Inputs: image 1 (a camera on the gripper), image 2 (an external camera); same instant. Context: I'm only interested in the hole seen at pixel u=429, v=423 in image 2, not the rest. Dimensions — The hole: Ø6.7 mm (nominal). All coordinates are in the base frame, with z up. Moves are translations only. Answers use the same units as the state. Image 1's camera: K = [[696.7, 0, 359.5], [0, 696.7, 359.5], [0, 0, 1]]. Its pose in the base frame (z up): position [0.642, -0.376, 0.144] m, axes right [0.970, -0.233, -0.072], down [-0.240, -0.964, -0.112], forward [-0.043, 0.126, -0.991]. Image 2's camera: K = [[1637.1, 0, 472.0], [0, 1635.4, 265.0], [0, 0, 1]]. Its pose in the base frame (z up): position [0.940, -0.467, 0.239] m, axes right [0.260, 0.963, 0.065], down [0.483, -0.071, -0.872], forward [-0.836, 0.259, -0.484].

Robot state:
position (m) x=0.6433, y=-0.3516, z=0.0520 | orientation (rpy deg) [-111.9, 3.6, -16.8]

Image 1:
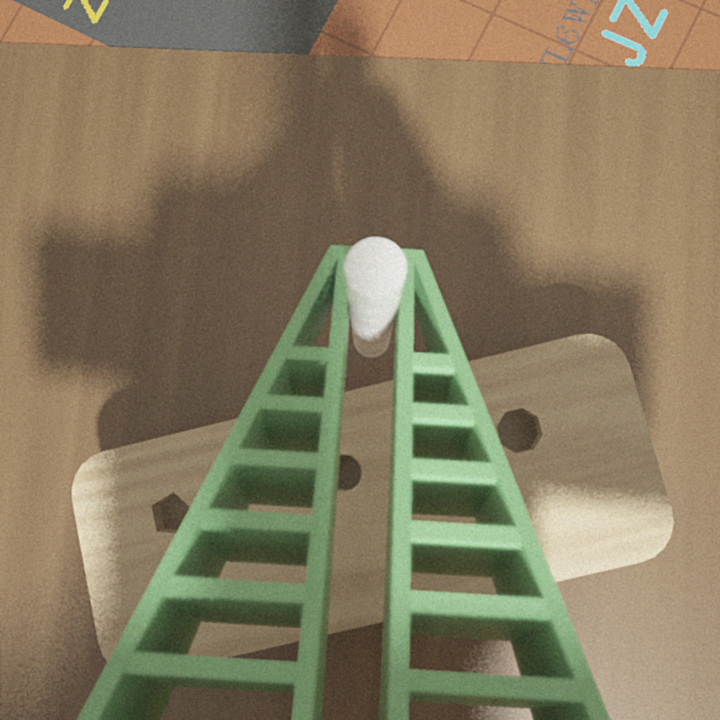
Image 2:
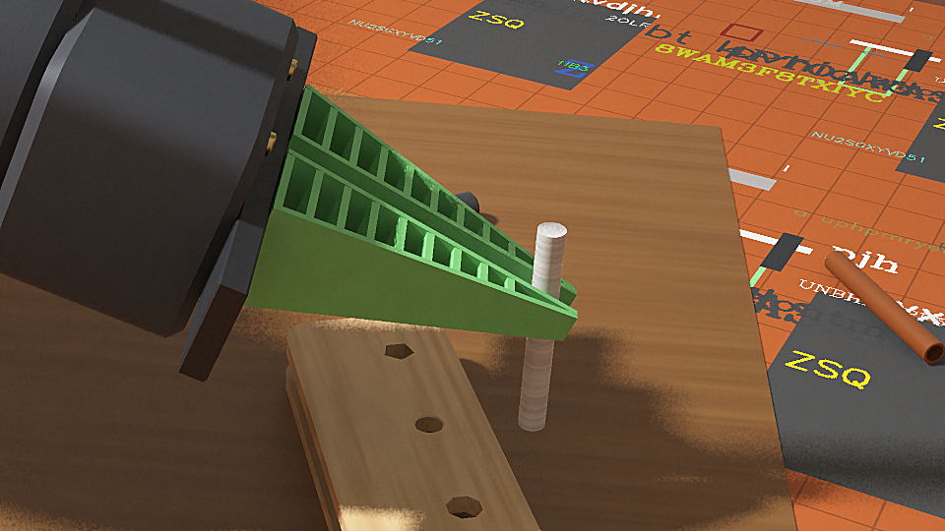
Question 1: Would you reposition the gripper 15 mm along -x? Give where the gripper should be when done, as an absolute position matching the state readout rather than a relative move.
x=0.6283, y=-0.3516, z=0.0520

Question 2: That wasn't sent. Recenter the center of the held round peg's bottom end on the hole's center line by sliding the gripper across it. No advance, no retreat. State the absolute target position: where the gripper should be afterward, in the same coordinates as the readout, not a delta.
x=0.6324, y=-0.3735, z=0.0520

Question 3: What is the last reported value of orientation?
[-111.9, 3.6, -16.8]
